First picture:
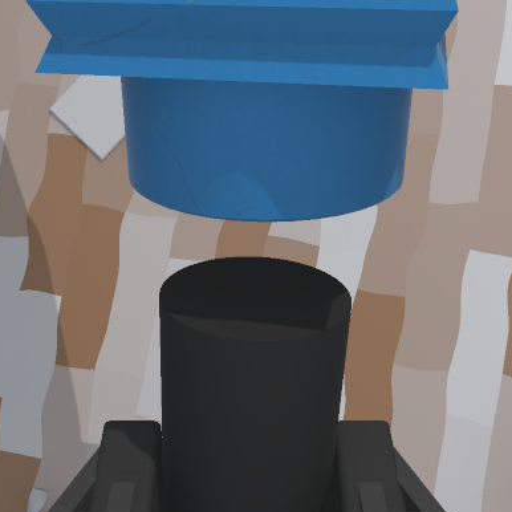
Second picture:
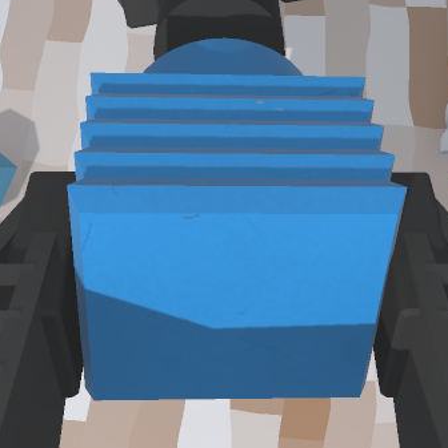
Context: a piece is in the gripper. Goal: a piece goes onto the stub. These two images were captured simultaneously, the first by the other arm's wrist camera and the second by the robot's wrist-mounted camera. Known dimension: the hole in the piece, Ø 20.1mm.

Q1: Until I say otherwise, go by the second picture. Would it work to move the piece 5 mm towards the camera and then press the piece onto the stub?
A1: No. Swing the piece's tail end 2° left, pivoting on its leading end. Then make that move, and guide it straight on.
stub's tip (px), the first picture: (255, 294)
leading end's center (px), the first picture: (265, 174)
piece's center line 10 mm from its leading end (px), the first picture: (266, 68)
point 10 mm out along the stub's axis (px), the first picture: (260, 198)
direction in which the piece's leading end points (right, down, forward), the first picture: [0.00, 0.86, 0.51]
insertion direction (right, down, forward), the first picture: [-0.04, 0.86, 0.50]
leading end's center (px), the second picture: (221, 123)
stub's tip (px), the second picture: (219, 53)
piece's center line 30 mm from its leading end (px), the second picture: (231, 277)
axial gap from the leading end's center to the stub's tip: 11 mm
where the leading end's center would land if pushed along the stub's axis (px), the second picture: (221, 83)
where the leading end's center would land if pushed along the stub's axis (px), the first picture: (260, 273)
